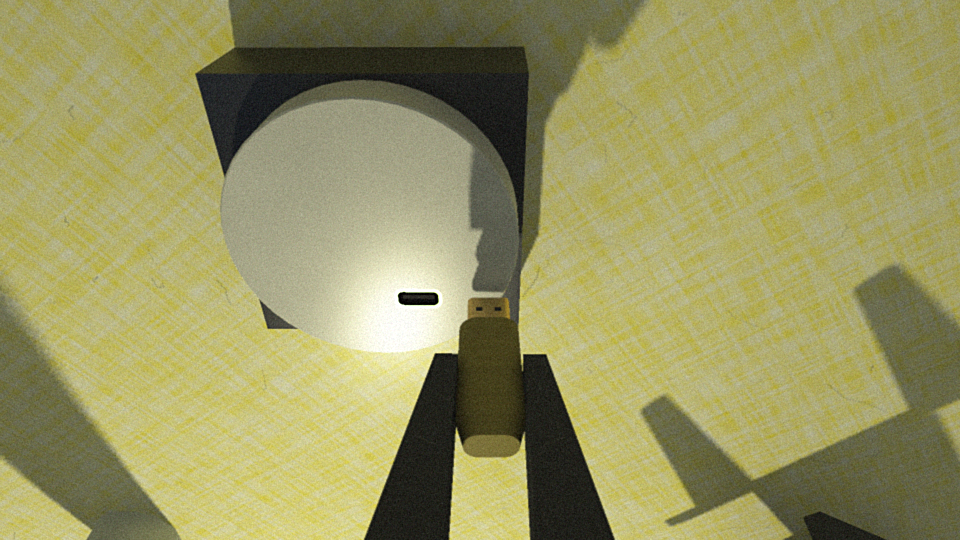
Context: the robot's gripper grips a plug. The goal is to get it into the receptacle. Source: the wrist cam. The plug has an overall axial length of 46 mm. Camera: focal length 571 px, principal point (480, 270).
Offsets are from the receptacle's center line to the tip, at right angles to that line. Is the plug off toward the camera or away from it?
toward
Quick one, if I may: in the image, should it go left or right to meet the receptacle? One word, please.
left
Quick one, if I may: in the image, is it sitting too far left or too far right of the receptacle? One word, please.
right
